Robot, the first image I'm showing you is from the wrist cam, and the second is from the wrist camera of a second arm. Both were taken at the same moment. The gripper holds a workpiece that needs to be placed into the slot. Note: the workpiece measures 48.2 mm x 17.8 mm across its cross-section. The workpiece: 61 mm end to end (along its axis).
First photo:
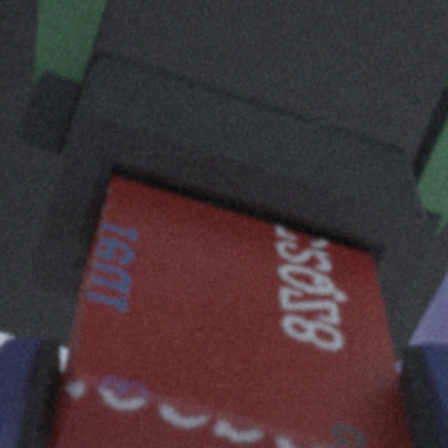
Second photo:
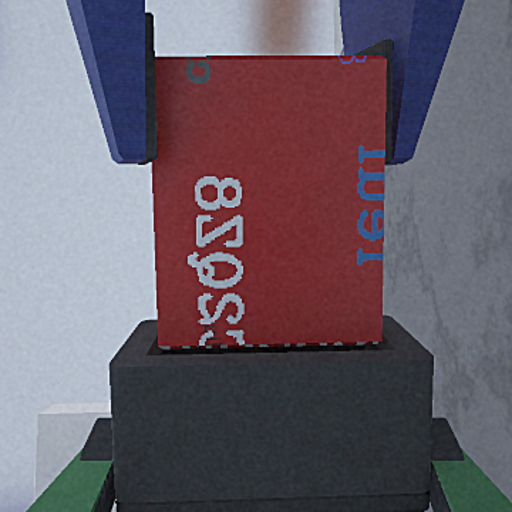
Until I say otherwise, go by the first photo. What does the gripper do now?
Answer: It's lined up and straight, so slide it straight in.
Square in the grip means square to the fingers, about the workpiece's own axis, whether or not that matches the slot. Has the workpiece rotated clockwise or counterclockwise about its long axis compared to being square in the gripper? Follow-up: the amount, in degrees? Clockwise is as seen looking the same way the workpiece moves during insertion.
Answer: 18.1° clockwise
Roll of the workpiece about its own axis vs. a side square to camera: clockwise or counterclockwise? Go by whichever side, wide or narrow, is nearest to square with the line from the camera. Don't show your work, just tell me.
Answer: Clockwise
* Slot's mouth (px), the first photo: (228, 255)
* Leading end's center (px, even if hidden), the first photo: (228, 256)
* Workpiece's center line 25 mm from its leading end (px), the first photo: (228, 331)
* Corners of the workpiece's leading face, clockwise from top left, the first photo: (117, 180), (364, 256), (331, 327), (93, 257)
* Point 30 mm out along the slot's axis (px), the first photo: (228, 346)
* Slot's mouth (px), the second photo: (269, 336)
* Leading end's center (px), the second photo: (269, 335)
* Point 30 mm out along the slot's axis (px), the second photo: (268, 207)
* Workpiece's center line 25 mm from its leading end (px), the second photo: (268, 228)
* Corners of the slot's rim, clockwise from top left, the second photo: (169, 327), (365, 323), (384, 347), (156, 352)
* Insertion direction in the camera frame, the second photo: [0.01, 0.99, 0.12]
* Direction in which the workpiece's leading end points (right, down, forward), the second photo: [0.01, 0.99, 0.12]
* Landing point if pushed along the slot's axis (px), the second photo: (269, 336)
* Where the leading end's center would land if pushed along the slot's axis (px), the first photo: (228, 256)
